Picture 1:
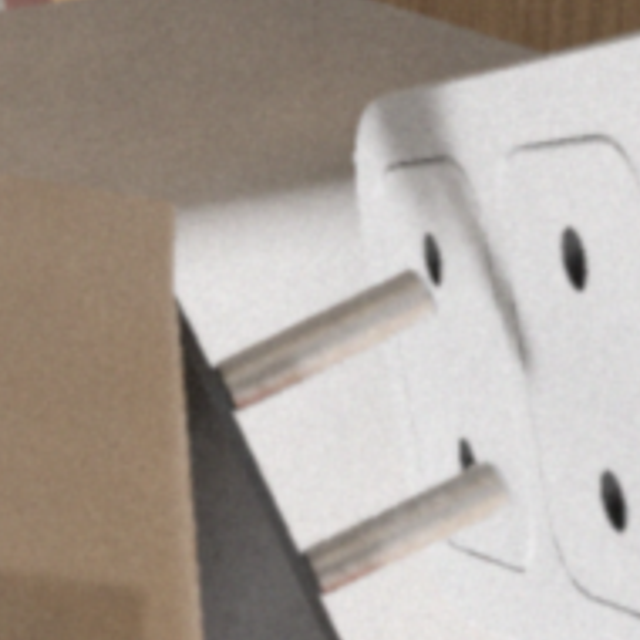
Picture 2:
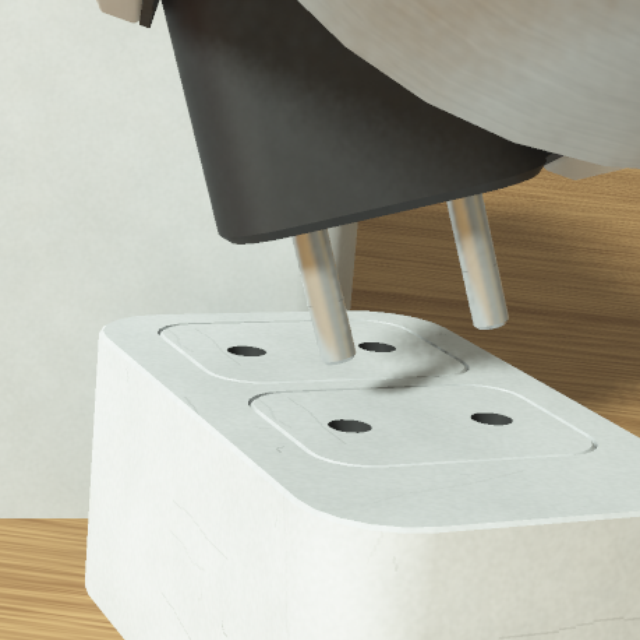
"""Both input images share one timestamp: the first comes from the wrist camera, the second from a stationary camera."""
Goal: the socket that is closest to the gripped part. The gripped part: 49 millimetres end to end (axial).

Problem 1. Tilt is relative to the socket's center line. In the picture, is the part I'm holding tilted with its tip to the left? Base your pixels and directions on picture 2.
No

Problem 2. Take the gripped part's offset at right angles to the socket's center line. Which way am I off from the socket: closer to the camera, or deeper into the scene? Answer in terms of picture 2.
Deeper into the scene.

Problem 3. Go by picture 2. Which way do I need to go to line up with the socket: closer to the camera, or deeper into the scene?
Closer to the camera.

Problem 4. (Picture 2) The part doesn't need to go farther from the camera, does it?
No, it doesn't.

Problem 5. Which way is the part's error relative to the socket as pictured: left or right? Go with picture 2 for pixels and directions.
Left

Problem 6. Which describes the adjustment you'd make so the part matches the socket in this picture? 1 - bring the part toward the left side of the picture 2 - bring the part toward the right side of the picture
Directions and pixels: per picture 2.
2

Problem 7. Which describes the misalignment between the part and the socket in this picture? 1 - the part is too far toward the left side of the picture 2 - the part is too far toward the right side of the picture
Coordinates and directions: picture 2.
1

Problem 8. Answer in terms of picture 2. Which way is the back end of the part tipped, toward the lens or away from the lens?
Away from the lens
